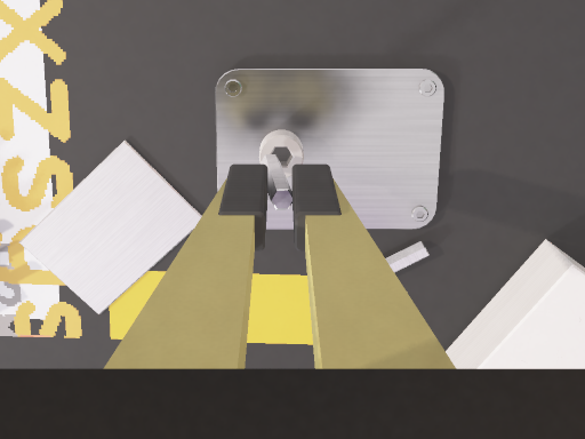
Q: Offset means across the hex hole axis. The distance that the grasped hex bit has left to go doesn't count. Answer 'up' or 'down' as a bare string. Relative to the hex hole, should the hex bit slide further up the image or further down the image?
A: up
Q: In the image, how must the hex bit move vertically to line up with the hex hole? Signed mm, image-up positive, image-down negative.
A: +1 mm
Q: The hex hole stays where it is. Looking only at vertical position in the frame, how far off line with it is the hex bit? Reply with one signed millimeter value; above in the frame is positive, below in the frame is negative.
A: -1 mm
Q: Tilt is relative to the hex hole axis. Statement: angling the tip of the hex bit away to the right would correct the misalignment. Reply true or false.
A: true
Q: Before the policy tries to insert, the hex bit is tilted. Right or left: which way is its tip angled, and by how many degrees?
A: Left, 5 degrees
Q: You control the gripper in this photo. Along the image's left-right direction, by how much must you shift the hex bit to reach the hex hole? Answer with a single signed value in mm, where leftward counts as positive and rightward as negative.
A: -3 mm
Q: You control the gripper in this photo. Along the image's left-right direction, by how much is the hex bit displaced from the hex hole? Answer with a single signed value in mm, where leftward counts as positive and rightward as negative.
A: +3 mm
